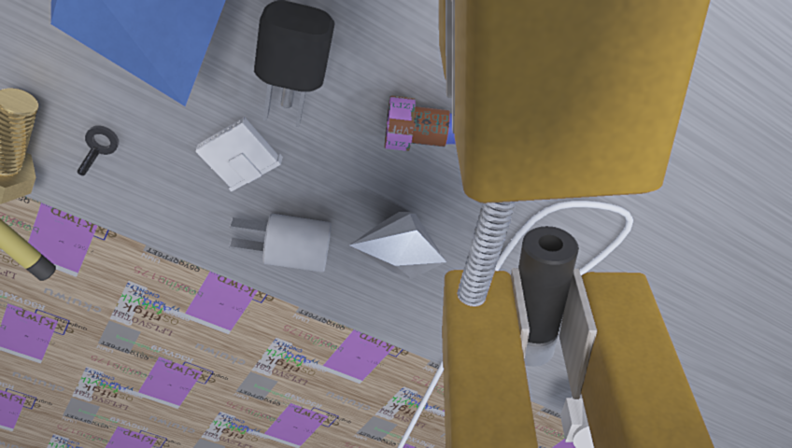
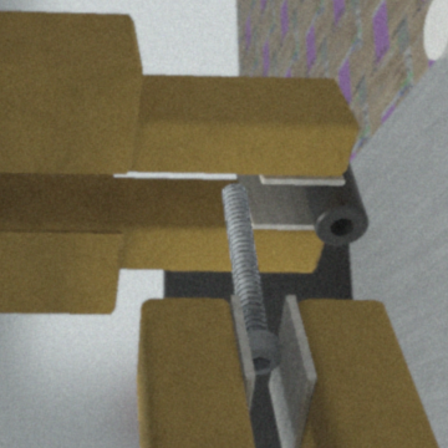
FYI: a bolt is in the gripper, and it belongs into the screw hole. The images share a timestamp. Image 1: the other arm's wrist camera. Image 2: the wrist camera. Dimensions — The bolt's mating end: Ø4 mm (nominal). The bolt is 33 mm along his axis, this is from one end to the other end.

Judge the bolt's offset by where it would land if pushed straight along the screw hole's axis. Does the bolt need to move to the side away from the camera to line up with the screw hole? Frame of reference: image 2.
Yes

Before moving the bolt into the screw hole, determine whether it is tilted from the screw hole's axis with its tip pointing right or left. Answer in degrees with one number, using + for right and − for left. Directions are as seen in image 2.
+1

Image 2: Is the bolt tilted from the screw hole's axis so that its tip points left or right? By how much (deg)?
right, 1°

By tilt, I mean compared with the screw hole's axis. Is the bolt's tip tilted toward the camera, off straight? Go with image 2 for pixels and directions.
Yes.

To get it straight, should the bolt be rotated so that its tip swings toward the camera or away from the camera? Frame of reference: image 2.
Away from the camera
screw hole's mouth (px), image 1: [550, 243]
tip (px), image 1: [471, 296]
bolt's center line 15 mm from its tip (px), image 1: [497, 210]
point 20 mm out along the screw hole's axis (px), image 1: [569, 148]
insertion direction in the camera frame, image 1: [0.01, 0.74, 0.67]
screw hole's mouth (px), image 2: [342, 227]
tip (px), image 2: [234, 191]
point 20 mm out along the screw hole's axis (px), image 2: [364, 303]
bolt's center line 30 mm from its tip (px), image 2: [255, 344]
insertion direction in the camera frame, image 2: [0.06, -0.65, 0.75]
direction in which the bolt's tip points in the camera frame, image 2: [0.03, -0.76, 0.65]
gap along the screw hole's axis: 12.5 mm
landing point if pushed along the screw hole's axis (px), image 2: [227, 147]
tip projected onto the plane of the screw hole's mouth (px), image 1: [465, 352]

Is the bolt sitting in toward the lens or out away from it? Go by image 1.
in

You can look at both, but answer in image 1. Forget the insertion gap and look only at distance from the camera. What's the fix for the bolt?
Move it away from the camera.

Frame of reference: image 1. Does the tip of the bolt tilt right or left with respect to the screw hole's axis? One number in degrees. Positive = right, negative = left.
-8

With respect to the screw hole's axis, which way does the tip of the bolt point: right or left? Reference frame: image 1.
left
